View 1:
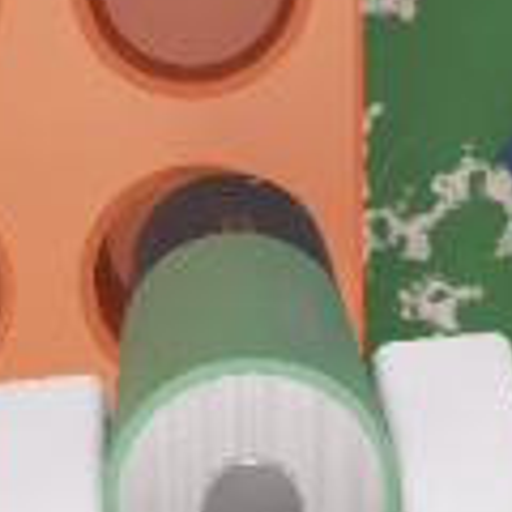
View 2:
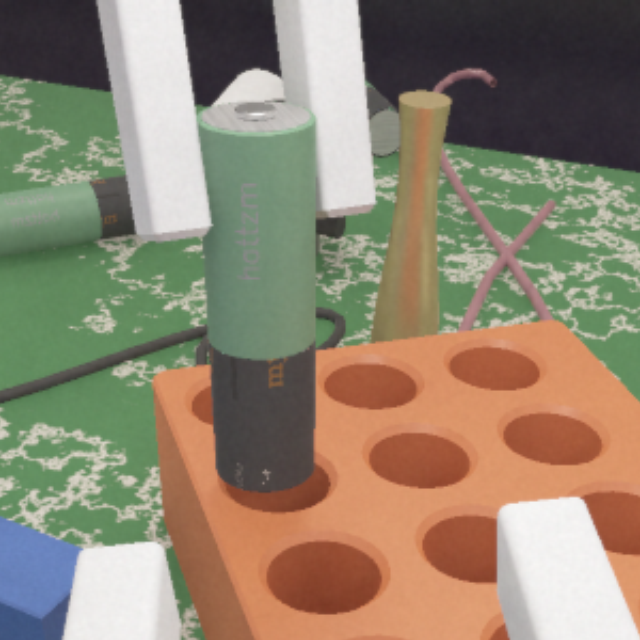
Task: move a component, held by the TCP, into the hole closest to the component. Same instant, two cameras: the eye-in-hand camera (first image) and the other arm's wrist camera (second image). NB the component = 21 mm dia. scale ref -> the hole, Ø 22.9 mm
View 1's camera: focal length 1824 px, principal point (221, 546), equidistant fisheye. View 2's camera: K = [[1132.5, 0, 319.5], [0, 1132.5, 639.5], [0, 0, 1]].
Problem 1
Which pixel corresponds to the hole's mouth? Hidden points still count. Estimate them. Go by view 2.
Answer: (277, 476)
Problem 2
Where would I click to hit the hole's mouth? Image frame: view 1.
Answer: (197, 282)
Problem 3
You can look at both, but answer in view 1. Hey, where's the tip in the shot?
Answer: (229, 268)
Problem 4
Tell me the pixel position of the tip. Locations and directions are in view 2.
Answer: (265, 467)
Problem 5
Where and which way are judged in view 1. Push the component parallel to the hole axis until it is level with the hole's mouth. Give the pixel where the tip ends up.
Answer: (228, 261)
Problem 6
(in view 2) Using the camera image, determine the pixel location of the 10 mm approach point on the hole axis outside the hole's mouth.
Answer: (278, 437)
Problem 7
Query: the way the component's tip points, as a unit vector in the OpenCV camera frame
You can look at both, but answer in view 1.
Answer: [-0.02, -0.38, 0.93]
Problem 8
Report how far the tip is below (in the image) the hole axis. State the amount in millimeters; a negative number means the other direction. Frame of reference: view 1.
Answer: -2.4
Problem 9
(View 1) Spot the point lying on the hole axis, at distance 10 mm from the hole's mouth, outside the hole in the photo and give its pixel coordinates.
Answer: (198, 300)
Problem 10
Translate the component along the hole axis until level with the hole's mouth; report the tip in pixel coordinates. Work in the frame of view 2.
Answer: (265, 485)
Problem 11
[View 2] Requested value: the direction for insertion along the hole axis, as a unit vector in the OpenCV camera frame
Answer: [-0.03, 0.73, 0.68]
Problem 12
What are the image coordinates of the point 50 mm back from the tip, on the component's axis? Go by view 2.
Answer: (259, 231)
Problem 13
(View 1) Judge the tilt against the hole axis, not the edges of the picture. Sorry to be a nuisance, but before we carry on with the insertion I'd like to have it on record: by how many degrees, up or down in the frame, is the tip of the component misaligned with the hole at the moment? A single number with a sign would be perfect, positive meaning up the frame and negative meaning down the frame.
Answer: +4°
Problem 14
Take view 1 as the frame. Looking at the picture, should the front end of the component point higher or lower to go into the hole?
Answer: lower
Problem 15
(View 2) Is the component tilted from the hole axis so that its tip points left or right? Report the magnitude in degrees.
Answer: right, 1°
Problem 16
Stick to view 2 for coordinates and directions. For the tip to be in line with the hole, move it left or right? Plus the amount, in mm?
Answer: right, 2.7 mm
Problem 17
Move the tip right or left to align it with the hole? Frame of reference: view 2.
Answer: right
